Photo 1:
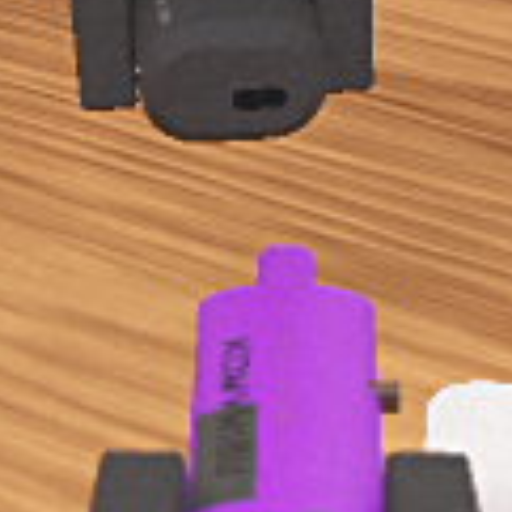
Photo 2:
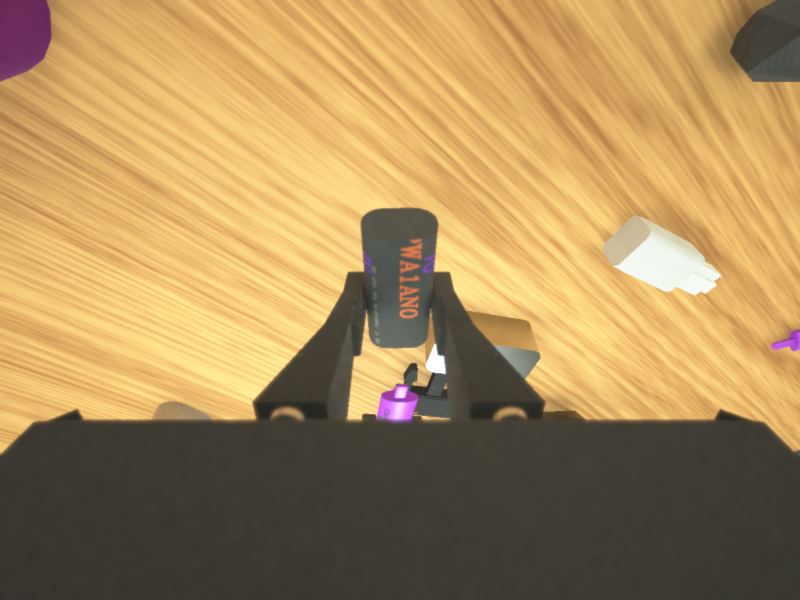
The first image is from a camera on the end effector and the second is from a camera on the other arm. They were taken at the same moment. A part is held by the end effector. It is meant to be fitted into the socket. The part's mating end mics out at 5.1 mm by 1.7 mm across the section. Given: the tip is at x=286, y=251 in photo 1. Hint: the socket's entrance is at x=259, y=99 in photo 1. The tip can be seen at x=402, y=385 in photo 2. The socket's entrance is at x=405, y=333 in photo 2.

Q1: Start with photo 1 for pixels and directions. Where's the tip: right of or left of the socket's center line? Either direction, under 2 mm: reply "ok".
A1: ok
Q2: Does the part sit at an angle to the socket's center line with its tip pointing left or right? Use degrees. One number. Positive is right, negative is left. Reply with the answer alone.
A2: 7.0
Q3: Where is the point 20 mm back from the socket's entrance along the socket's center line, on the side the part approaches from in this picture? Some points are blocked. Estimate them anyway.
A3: x=281, y=203
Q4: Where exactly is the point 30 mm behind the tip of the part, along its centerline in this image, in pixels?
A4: x=285, y=479
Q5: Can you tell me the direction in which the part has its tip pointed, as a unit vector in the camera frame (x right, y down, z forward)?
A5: [0.01, -0.71, 0.70]
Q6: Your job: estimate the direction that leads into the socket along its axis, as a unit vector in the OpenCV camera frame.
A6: [-0.11, -0.68, 0.72]
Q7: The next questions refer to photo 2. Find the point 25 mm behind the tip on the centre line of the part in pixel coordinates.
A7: x=394, y=414
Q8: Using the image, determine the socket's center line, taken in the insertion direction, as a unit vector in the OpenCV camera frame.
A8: [0.01, -0.69, -0.72]
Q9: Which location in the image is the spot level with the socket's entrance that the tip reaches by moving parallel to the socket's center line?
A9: x=403, y=336
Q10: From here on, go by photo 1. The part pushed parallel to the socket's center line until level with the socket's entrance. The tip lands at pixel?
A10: x=251, y=86
